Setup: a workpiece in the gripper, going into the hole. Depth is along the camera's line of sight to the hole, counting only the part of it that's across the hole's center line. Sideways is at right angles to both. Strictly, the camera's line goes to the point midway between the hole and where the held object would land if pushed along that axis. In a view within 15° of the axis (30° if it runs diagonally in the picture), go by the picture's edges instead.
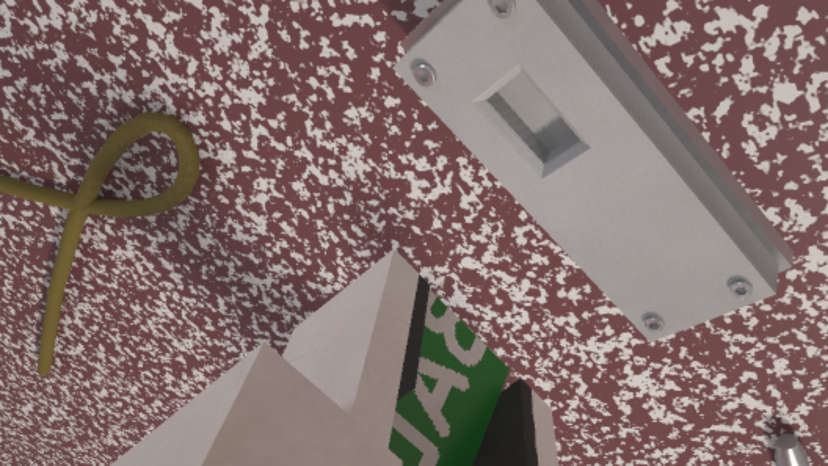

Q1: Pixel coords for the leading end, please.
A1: (445, 334)
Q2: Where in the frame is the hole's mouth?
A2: (530, 124)
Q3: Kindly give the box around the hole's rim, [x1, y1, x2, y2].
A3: [483, 76, 578, 169]
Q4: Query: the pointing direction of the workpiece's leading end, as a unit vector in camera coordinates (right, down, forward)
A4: [0.29, -0.68, 0.67]
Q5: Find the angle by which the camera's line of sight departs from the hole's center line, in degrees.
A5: 34 degrees
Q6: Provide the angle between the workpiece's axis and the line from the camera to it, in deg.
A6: 52 degrees
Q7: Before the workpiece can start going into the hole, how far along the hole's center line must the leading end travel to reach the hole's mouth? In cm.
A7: 6.8 cm
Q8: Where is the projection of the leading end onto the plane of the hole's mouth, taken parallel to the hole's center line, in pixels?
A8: (562, 105)
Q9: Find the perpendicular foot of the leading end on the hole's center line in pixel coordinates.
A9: (405, 350)
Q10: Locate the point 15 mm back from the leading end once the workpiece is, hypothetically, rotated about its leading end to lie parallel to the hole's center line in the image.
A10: (403, 415)
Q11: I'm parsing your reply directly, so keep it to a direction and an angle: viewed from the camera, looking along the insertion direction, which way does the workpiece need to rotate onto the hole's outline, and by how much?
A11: counterclockwise 3°
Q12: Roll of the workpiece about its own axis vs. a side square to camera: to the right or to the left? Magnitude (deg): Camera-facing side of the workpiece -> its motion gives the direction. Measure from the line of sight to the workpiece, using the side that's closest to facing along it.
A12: Right, 28 degrees
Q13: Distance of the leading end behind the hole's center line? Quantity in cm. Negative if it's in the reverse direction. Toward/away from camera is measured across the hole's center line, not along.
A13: -0.8
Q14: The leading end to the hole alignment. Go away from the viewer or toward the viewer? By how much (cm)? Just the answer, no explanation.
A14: Away, 0.8 cm
